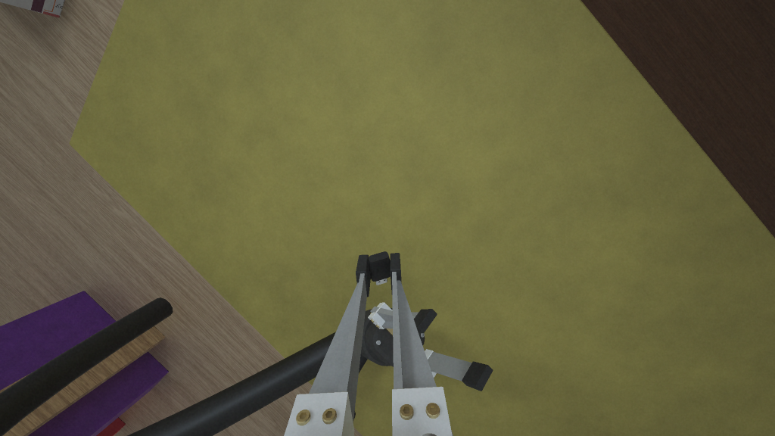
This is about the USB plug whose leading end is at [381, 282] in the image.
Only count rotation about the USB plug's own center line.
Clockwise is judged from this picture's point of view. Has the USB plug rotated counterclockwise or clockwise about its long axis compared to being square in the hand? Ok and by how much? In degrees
17° counterclockwise

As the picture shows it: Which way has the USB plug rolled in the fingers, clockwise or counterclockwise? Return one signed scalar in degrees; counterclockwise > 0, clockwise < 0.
+17

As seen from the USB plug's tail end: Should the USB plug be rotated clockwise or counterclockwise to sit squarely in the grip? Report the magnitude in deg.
17° clockwise
